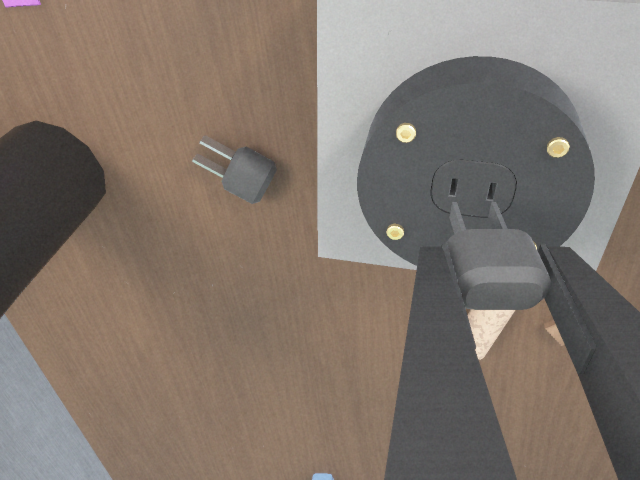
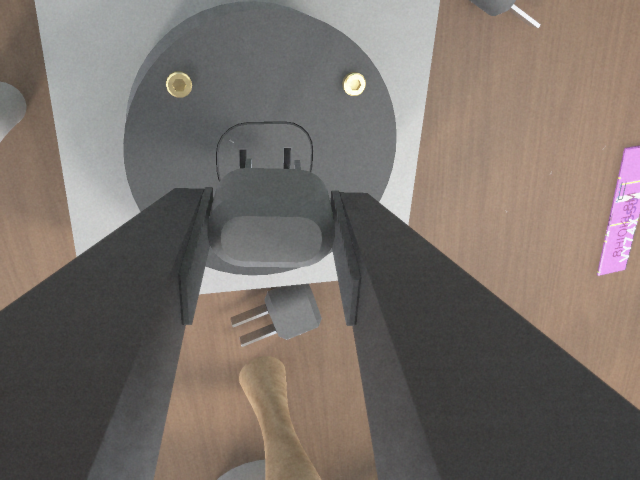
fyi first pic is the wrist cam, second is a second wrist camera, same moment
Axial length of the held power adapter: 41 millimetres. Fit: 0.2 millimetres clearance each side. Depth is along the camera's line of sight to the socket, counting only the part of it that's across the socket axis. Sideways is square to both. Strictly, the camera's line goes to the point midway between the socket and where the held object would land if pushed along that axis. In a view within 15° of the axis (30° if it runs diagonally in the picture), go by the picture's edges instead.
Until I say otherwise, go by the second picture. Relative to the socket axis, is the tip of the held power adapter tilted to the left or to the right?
right

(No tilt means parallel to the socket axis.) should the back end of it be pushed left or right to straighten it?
right

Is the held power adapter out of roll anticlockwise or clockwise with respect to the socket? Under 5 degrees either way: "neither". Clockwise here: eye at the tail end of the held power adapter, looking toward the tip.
neither

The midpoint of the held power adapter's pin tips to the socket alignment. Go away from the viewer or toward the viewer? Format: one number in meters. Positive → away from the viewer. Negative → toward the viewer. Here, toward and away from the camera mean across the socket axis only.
0.0008

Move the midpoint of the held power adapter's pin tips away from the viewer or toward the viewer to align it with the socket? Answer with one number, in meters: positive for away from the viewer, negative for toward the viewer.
0.0008

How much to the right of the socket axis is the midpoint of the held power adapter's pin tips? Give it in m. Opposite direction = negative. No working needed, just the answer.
0.0005

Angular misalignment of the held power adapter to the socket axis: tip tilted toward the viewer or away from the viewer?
away

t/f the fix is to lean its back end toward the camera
false

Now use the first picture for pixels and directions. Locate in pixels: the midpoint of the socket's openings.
(472, 189)

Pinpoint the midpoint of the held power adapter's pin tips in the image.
(472, 209)

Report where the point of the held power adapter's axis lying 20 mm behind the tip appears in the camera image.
(486, 248)

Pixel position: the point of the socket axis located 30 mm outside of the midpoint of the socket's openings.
(473, 244)

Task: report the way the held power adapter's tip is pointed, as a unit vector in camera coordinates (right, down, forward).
[0.00, -0.63, 0.78]

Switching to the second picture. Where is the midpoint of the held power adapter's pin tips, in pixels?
(272, 170)

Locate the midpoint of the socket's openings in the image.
(265, 160)

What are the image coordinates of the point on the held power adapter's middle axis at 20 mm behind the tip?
(272, 199)

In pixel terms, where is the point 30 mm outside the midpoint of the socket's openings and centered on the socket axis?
(289, 202)

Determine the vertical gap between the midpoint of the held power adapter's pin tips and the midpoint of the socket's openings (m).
0.0103

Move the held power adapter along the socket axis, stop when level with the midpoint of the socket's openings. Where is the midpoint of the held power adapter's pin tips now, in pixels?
(265, 157)

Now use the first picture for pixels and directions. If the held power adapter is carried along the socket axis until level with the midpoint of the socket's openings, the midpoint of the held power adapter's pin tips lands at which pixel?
(472, 191)
